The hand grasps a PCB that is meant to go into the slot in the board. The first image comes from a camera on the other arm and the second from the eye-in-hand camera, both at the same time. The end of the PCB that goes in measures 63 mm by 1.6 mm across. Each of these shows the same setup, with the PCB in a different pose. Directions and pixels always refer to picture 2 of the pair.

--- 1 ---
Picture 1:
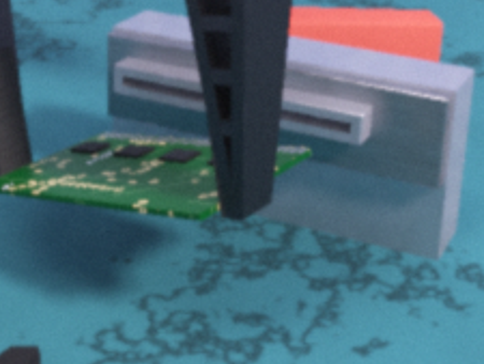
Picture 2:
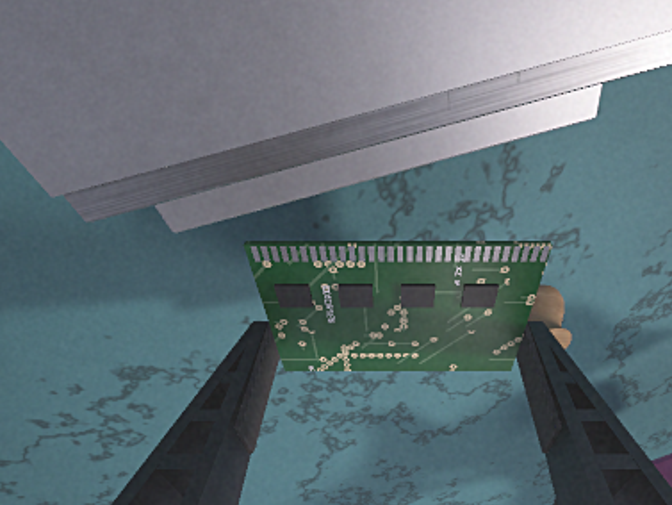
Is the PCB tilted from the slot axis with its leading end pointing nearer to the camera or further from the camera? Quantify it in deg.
Further, 1°
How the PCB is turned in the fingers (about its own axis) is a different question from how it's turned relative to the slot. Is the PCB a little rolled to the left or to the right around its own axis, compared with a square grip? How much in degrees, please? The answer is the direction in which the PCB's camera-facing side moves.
0°
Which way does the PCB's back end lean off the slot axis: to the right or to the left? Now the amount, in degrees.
Left, 10°
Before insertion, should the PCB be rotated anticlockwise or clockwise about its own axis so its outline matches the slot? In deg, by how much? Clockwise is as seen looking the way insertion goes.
Clockwise, 12°

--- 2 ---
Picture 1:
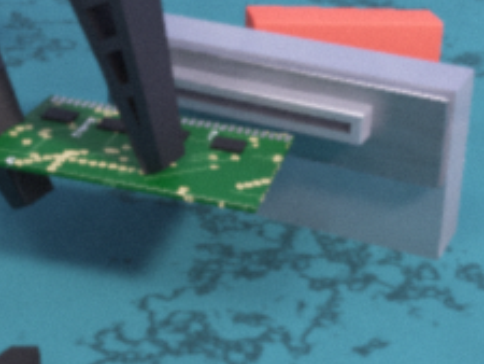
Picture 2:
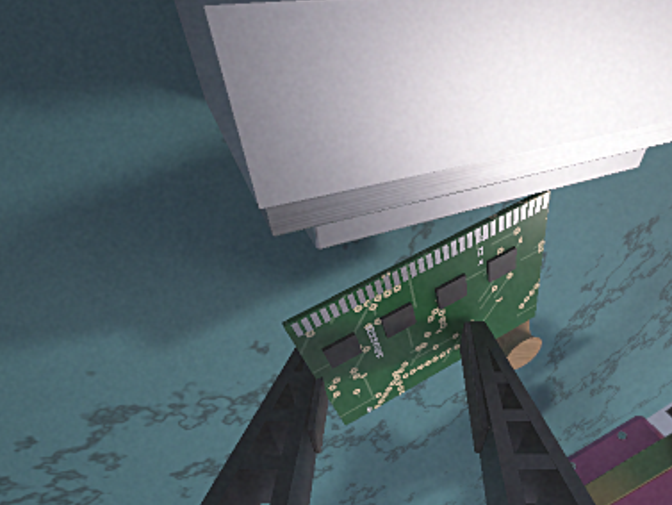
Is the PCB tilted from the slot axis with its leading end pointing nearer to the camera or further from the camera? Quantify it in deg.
Nearer, 6°
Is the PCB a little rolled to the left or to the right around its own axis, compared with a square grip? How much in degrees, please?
Right, 29°
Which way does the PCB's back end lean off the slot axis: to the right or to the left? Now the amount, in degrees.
Right, 10°
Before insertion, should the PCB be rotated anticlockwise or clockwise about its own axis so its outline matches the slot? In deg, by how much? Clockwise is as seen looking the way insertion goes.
Anticlockwise, 2°

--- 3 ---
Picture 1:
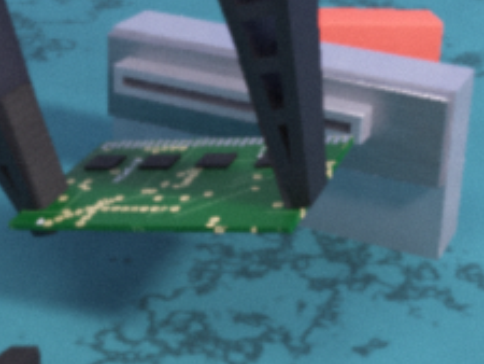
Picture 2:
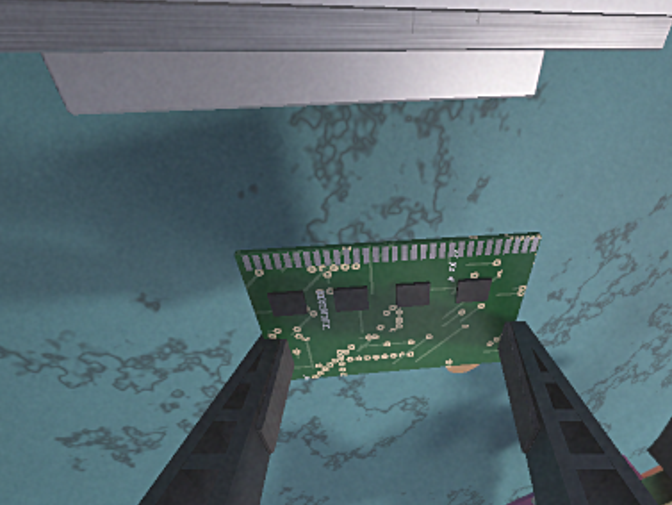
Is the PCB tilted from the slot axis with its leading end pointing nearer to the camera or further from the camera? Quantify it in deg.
Nearer, 4°
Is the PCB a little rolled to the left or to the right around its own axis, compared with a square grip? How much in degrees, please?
Right, 6°
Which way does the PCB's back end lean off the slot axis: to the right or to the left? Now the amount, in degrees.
Right, 2°
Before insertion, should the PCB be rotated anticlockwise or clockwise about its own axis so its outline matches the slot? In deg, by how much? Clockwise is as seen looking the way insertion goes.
Clockwise, 13°

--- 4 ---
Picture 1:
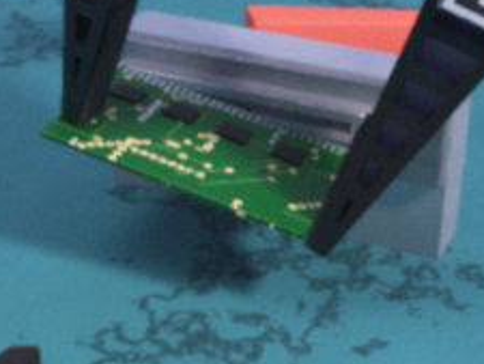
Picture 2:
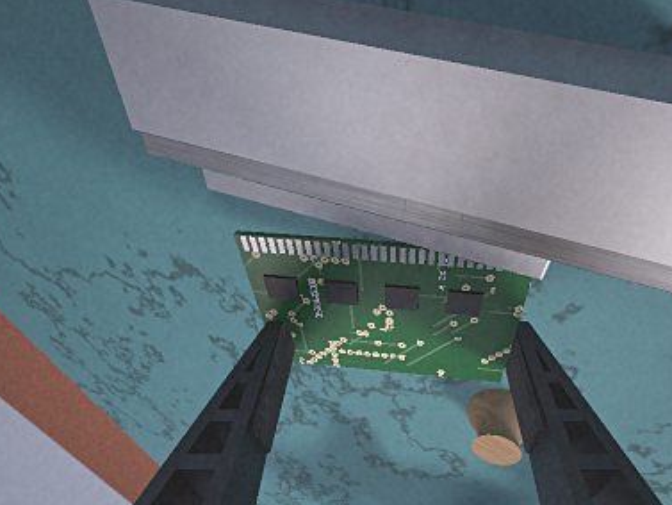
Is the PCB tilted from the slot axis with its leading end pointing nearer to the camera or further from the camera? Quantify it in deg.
Nearer, 2°
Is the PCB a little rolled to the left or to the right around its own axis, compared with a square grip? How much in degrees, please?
Left, 7°
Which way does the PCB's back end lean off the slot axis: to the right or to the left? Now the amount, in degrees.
Right, 6°
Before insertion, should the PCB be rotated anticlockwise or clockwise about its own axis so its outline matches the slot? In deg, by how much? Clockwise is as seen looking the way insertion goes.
Anticlockwise, 12°

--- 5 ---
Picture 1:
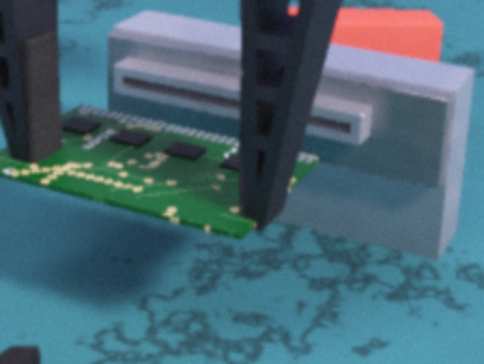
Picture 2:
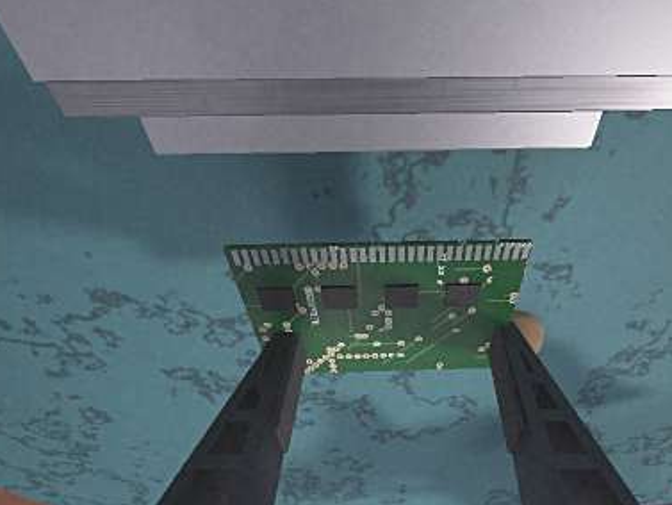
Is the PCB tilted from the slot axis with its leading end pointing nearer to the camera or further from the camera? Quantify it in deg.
0°
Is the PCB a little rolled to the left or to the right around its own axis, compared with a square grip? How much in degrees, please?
Right, 2°
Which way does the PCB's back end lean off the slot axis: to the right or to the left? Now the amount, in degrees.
0°
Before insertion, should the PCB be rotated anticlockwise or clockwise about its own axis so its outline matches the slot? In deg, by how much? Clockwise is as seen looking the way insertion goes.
0°

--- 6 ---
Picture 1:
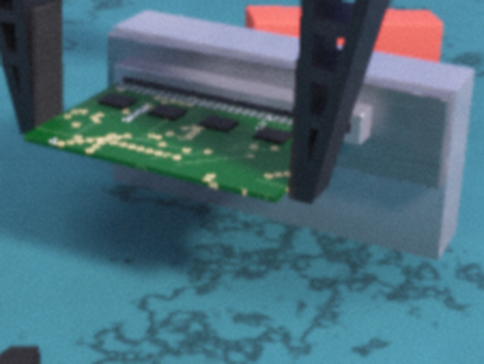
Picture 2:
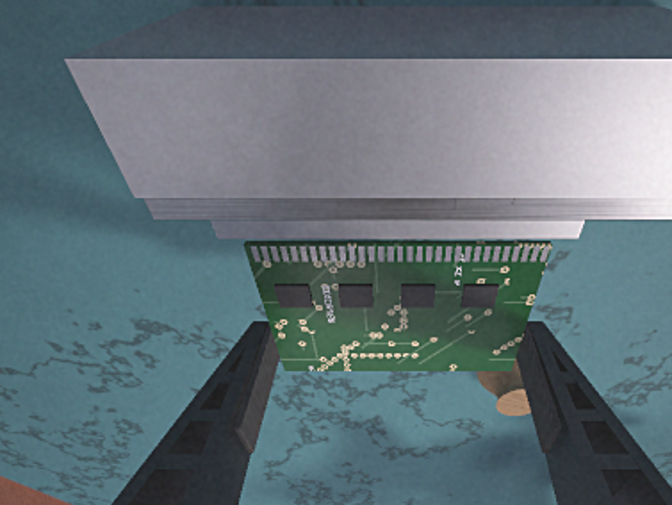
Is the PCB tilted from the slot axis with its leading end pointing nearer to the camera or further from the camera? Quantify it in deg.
0°
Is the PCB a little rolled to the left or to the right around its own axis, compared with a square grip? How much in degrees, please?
0°
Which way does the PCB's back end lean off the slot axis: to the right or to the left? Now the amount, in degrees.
0°
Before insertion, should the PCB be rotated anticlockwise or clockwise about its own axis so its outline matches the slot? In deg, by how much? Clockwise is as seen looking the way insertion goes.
0°
